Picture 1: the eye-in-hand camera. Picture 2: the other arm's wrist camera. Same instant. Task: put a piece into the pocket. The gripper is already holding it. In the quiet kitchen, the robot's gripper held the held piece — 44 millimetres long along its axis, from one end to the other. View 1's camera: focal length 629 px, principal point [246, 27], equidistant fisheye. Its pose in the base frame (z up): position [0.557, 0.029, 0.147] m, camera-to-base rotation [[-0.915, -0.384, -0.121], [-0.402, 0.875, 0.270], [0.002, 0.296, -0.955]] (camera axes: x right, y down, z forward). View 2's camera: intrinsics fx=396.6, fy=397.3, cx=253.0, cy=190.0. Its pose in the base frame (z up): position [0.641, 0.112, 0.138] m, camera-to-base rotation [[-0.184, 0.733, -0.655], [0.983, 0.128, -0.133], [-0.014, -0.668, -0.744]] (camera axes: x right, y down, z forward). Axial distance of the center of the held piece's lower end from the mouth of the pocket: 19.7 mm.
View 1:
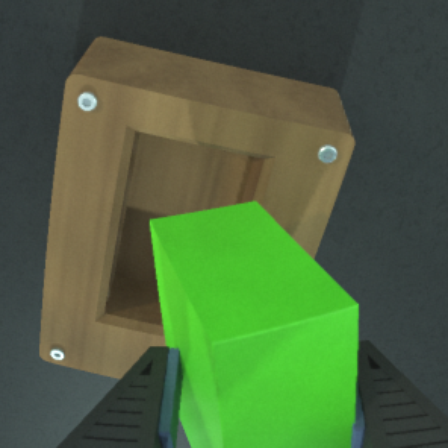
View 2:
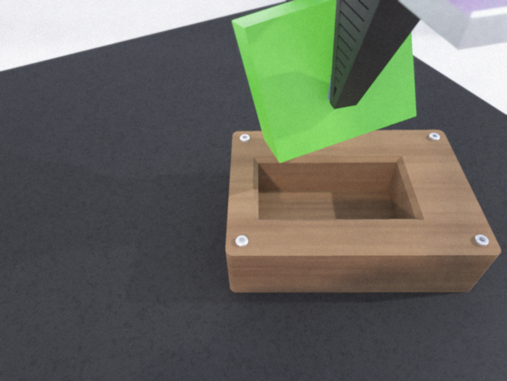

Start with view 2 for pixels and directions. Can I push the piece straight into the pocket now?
Not yet. Swing the piece's back end 18 degrees right and 12 degrees towards the camera, pivoting on its leading end. Roll it 15 degrees clockwise, as seen from its back end. Shift the piece 3 mm right and 10 mm towards the camera. Then push it straight in.
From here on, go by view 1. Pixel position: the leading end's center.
[213, 313]
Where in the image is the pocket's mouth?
[176, 250]
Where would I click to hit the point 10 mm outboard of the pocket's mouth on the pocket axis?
[172, 276]
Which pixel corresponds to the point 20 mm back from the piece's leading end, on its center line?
[243, 365]
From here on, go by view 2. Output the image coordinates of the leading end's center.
[336, 129]
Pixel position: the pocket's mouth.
[332, 185]
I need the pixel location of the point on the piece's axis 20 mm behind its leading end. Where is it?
[327, 75]
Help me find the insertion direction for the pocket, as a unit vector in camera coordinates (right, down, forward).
[0.01, 0.67, 0.74]
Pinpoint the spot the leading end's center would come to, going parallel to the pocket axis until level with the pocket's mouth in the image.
[329, 167]
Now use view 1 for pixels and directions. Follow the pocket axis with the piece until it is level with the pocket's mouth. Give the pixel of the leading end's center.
[216, 258]
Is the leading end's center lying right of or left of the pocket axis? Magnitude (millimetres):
10 mm right
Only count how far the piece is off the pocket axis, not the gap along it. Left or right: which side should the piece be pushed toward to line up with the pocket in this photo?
left
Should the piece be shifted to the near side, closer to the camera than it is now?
Yes
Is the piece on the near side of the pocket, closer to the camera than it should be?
No
